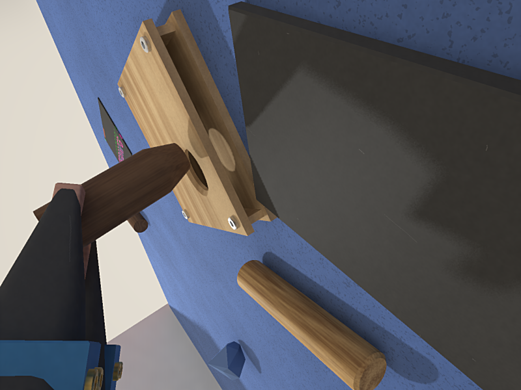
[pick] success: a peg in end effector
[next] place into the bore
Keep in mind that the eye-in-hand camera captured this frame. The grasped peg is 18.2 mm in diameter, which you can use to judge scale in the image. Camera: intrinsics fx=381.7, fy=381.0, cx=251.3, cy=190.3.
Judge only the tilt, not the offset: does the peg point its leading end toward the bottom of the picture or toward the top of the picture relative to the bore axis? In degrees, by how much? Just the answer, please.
up, 4.9 deg
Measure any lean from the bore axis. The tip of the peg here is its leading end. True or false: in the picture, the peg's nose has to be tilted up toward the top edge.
False
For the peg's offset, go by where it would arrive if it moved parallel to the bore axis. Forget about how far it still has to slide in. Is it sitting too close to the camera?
Yes
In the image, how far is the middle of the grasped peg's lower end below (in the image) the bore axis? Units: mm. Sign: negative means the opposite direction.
-7.5
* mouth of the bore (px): (193, 171)
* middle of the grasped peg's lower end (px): (181, 156)
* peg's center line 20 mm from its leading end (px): (134, 184)
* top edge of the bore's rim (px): (182, 150)
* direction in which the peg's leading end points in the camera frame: [0.75, -0.53, 0.40]
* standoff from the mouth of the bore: 4.9 mm
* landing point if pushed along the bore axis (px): (192, 150)
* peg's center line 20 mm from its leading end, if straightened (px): (131, 180)
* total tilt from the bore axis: 5.3 deg
